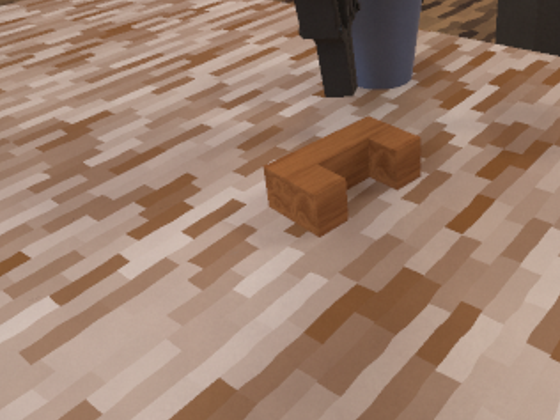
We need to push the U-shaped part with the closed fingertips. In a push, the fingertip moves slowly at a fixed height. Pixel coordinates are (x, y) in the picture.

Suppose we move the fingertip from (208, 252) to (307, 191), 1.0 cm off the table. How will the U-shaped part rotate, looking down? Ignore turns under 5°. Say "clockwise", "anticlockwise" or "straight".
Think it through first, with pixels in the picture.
In the picture, it goes mostly right.
The center of mass is at (341, 169).
The push's line passes through the center of mass.
Pushing right, through the center of mass, slides it with almost no turn.
Answer: straight
